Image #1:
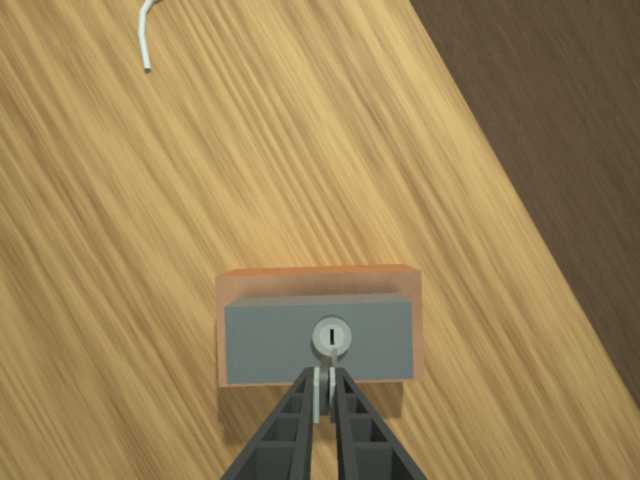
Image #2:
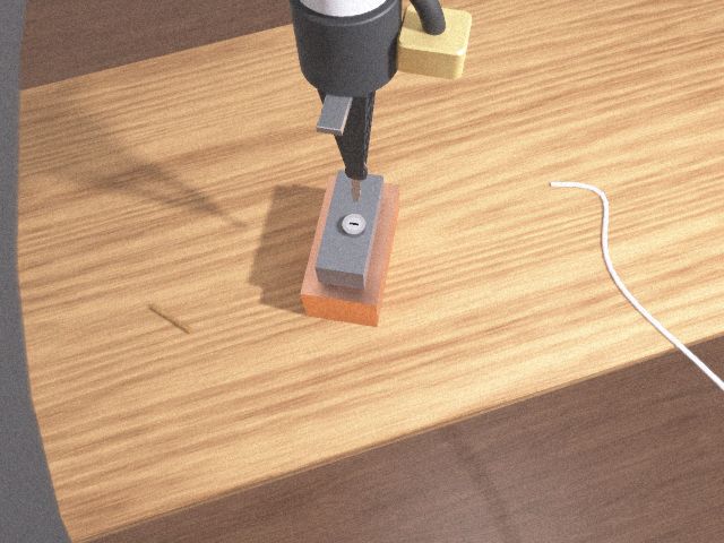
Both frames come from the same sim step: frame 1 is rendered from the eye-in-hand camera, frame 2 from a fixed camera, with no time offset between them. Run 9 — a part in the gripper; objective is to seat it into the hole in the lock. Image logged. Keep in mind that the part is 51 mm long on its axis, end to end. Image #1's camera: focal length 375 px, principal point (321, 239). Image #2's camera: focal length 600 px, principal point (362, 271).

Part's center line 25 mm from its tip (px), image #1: (330, 371)
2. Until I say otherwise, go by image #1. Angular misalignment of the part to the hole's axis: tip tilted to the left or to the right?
Right
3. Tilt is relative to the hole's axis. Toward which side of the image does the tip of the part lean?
Right
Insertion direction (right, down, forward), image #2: [0.03, 0.43, 0.90]
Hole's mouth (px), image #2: (353, 223)
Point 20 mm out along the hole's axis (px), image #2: (353, 213)
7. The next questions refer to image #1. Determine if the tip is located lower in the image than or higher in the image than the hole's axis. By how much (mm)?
Higher, 3 mm
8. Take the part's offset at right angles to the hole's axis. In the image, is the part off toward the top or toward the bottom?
Top
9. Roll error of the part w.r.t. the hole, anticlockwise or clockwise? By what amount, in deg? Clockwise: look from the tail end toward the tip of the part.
Clockwise, 2°
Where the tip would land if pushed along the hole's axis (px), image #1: (333, 332)
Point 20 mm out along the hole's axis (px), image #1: (332, 347)
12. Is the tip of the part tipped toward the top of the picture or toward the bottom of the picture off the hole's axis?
Down
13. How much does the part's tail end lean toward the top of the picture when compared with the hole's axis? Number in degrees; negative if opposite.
4
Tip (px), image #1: (335, 355)
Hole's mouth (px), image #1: (332, 336)
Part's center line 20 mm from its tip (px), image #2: (355, 187)
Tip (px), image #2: (354, 201)
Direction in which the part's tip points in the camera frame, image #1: [0.12, 0.05, 0.99]
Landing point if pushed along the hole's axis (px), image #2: (356, 224)
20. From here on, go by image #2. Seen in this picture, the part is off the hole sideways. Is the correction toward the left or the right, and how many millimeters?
Toward the left, 2 mm
